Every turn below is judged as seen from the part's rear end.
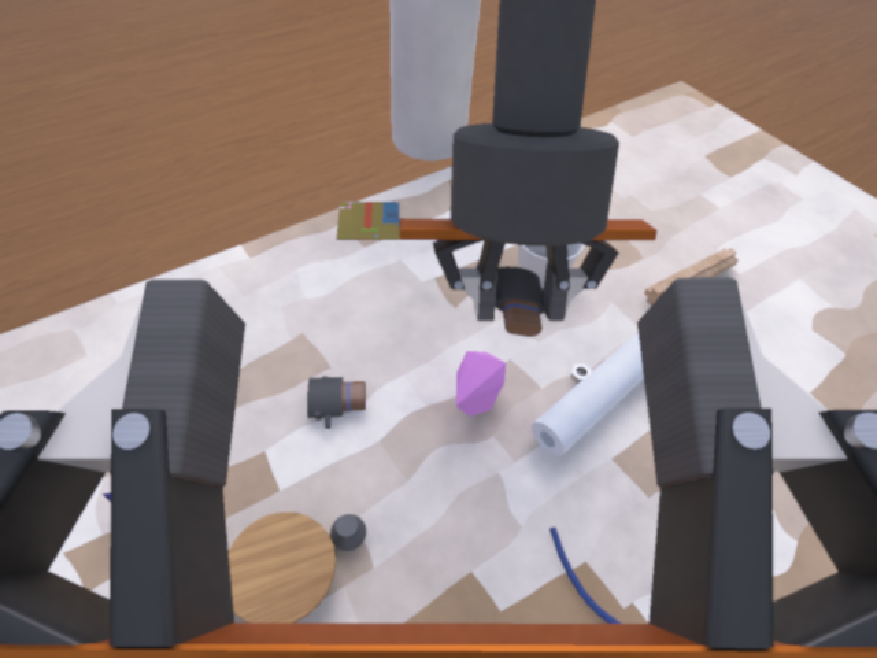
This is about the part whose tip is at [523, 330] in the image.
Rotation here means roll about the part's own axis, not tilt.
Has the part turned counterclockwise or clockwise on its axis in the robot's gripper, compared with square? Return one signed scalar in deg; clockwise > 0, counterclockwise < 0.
-16
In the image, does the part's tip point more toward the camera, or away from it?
toward
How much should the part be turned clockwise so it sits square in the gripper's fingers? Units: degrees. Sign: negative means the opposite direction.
+16
